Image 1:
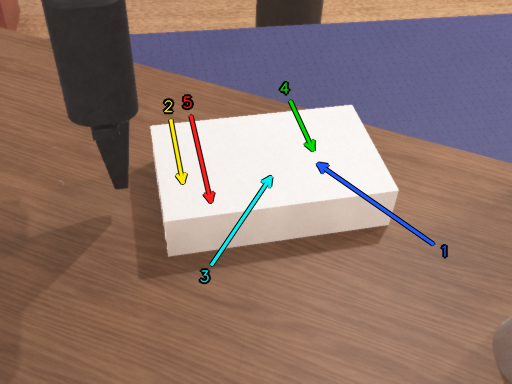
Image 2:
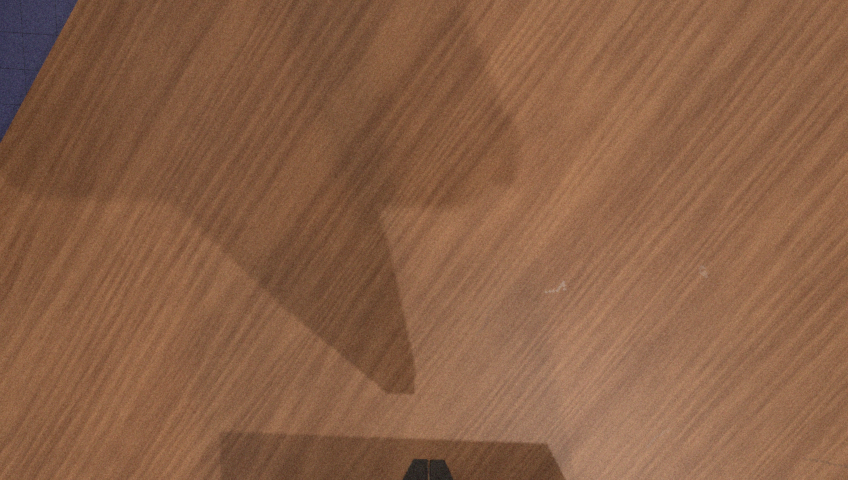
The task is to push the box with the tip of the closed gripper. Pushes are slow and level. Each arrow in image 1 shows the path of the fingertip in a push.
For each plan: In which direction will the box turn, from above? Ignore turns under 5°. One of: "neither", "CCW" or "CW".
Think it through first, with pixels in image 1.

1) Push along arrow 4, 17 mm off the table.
Center of mass: [267, 174]
Path: [290, 101] to [312, 149]
Looking along the push, its line passes 37 mm left of the center of mass.
Pushing on the left turns it clockwise.
Answer: CW
